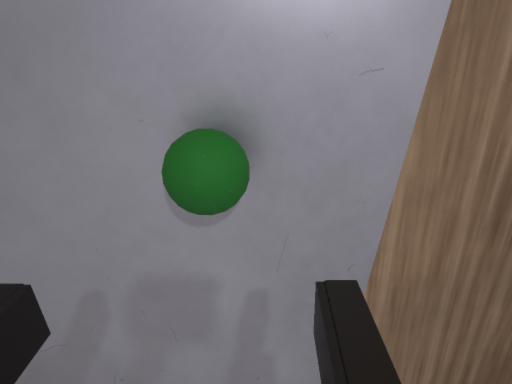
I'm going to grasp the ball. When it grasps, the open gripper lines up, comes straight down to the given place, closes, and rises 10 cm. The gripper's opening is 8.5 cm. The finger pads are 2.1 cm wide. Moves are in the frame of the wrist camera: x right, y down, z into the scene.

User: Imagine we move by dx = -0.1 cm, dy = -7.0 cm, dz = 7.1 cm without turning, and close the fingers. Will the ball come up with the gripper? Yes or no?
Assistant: No
